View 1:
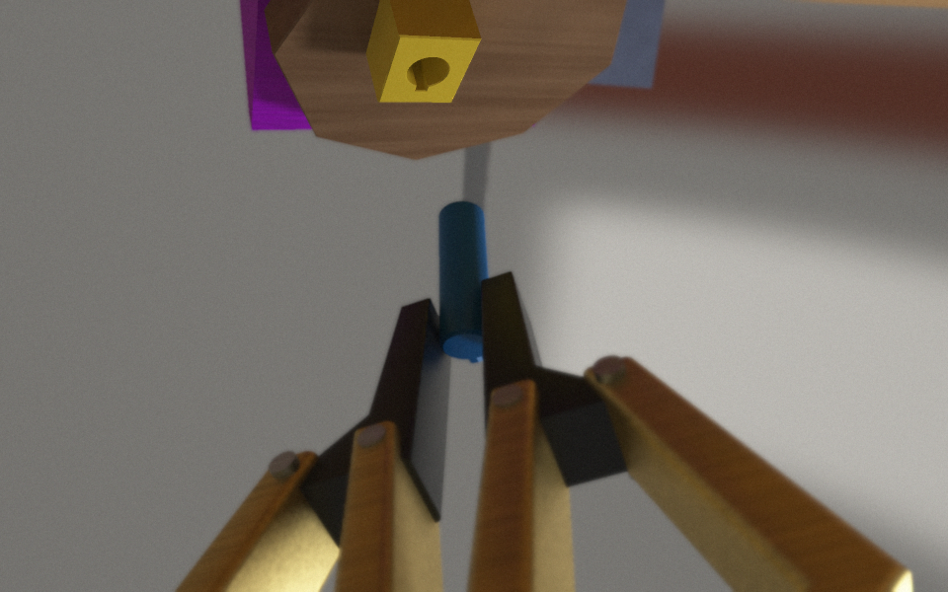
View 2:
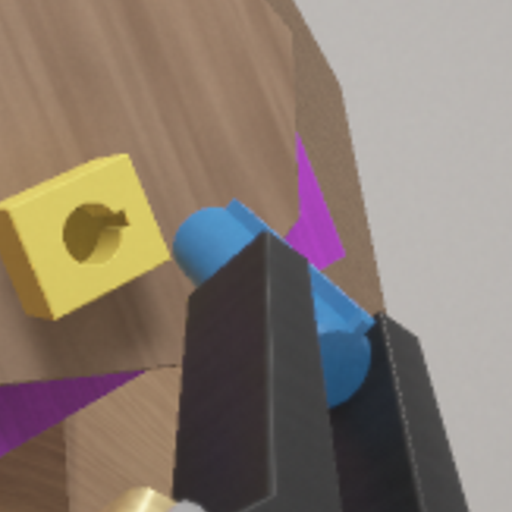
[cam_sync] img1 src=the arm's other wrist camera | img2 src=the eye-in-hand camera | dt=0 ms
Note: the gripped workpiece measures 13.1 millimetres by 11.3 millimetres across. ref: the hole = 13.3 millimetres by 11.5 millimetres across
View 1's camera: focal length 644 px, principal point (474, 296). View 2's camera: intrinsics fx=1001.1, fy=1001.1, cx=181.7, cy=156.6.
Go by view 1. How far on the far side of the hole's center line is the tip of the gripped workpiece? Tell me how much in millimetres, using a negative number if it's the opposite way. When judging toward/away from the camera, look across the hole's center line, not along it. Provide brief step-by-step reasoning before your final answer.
View 1: tip at (461, 215), hole at (427, 72)
View 2: tip at (207, 241), hole at (93, 234)
Let g be the gap along the axis, d the offset away from view 1's camera, and s the offset to the right in view 1
s ≈ -1.4 mm
In view 1 it looks 33.8 mm out along the axis: 0.8 g + 0.6 d = 33.8
In view 2 it looks 1.4 mm across the axis (down is positive): -0.76 d - 0.65 s = 1.4
Solving: g = 42.7 mm, d = -0.6 mm
Answer: -0.6
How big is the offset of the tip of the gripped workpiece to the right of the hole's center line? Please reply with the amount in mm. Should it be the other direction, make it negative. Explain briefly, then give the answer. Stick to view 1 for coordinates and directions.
Tip at (461, 215), hole at (427, 72)
Gap along the axis ≈ 42.8 mm
Pushed straight in, it lands at (422, 72)
Its miss has a component of 5.3 px left
Scale that way ≈ 3.77 px/mm
Offset = 5.3 / 3.77 = 1.4 mm
Answer: -1.4
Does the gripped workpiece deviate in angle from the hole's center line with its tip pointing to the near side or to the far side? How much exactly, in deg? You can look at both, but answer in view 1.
far side, 21°
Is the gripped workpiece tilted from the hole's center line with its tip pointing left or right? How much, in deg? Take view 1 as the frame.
right, 9°
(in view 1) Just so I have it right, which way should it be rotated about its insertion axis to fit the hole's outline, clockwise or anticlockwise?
Clockwise
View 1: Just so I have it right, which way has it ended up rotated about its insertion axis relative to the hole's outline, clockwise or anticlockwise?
Anticlockwise
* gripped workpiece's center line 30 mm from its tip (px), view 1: (465, 314)
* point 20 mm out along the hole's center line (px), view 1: (445, 136)
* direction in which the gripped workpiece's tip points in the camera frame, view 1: [-0.04, -0.79, 0.61]
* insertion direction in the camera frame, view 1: [-0.25, -0.92, 0.30]
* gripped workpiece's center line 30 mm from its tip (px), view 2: (296, 335)
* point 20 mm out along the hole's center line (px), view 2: (138, 233)
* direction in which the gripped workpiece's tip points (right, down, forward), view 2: [-0.33, -0.30, 0.90]
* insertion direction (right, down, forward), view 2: [-0.46, 0.08, 0.89]
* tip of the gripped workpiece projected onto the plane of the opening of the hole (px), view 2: (96, 242)
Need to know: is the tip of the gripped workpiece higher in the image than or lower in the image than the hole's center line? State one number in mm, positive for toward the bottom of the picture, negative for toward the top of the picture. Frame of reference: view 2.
+1.4
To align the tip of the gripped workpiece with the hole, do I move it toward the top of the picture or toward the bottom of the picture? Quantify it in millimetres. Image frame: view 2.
up, 1.4 mm
